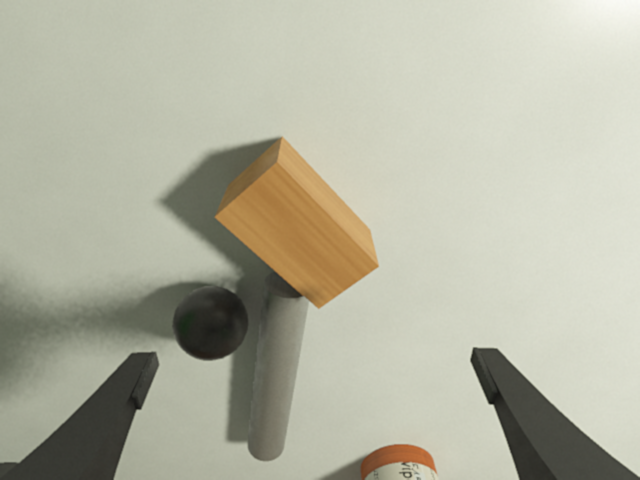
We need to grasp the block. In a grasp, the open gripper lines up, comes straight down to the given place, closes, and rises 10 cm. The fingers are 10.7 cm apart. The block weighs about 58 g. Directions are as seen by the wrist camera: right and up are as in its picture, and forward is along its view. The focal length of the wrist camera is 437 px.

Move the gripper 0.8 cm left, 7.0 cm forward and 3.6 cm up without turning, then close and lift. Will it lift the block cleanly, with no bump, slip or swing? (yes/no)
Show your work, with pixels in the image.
Open fingertips: (194, 248) and (407, 246)
Their height above the table: 2.0 cm
Way in: clear.
The fingers overlap it by 1.7 cm from their tips.
Width at the pads: 5.1 cm
Once gripped, the pads press on it about 15° from head-on.
Weight: about 58 g
Center of mass: (300, 223), 1.6 cm horizontally from the middle of where it's gripped
The pads can hold that.
Answer: yes

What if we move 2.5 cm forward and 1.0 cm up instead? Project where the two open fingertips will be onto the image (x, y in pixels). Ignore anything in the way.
(181, 314) and (448, 311)

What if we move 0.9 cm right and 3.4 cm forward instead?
(210, 335) and (464, 332)

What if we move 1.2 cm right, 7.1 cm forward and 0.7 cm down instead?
(234, 333) and (446, 330)

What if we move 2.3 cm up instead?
(158, 289) and (470, 286)

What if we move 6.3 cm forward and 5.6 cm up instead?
(206, 207) and (426, 205)

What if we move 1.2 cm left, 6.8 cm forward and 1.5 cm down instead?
(184, 350) and (399, 347)
